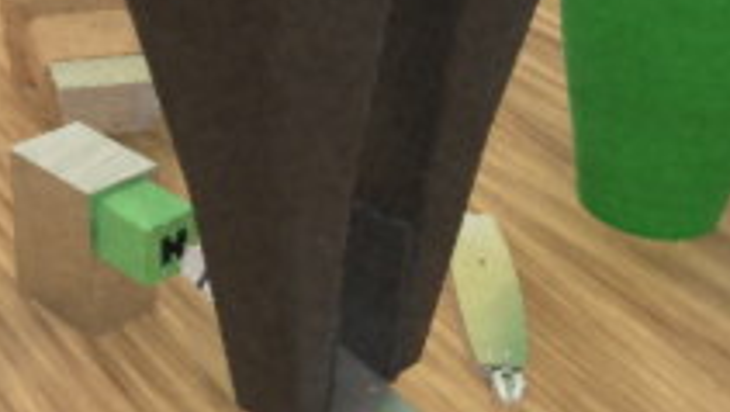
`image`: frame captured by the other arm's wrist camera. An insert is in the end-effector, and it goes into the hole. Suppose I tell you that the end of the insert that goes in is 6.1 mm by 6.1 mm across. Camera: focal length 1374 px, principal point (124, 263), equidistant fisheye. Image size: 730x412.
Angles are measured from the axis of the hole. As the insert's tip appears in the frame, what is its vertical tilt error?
Tip tilted up
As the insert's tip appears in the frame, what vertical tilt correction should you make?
Tip tilted down
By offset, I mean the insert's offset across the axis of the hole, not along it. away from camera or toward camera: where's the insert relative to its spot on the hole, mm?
toward camera, 10 mm
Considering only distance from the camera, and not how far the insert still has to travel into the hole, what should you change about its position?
Move it farther from the camera
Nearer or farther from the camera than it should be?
nearer
